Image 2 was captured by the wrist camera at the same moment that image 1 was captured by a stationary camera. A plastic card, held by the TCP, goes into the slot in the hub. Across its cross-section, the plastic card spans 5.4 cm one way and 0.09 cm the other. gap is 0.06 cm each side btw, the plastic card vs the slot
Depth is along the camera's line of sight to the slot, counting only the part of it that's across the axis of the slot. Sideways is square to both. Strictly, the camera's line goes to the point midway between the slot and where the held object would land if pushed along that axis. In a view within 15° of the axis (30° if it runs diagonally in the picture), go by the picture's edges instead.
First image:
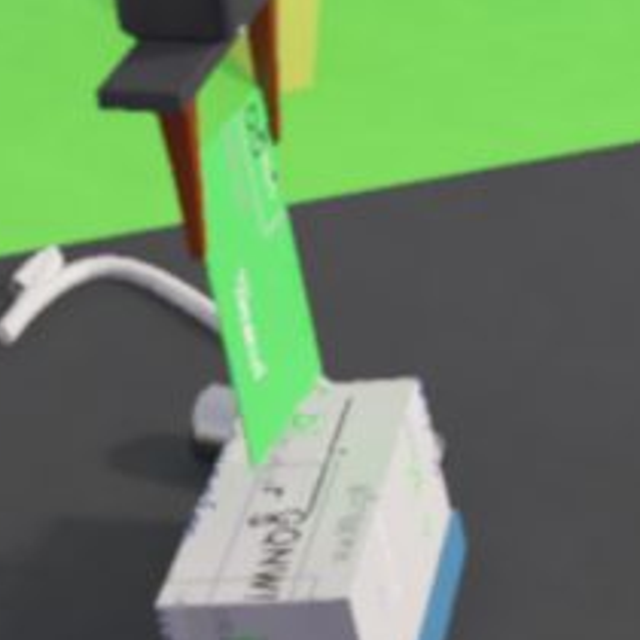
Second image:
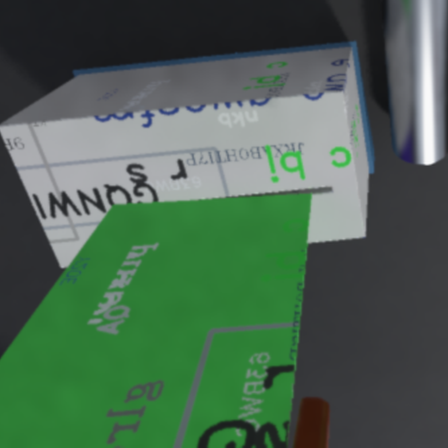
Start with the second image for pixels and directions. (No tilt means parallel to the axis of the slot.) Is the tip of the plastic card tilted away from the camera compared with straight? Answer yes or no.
yes
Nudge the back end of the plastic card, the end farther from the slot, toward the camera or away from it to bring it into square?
Away from it
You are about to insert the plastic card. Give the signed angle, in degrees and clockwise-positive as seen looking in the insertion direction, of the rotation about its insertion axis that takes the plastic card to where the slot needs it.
-5.5°
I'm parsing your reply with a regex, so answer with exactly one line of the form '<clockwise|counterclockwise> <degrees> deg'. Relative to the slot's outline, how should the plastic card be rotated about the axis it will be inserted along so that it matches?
counterclockwise 5.5 deg
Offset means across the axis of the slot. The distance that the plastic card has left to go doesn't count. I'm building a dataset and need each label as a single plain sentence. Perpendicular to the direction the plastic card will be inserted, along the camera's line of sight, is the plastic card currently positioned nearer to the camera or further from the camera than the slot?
It is positioned nearer to the camera.
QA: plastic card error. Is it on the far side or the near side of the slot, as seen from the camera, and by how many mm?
Near side, 5 mm
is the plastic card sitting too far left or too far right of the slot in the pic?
too far left
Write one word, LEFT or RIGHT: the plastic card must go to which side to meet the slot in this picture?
RIGHT
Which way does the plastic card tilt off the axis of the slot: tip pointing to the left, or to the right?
Left
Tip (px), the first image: [288, 421]
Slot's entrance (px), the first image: [328, 453]
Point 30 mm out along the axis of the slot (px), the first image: [305, 356]
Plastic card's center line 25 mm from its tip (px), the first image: [269, 336]
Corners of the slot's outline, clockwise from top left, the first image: [344, 398], [351, 398], [311, 512], [303, 512]
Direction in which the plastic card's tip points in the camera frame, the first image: [0.20, 0.96, 0.19]
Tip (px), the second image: [214, 199]
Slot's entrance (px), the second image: [243, 198]
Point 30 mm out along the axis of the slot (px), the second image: [214, 261]
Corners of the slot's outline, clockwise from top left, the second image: [154, 204], [330, 186], [331, 192], [156, 209]
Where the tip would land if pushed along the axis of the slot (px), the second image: [226, 177]
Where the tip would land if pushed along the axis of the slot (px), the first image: [298, 461]
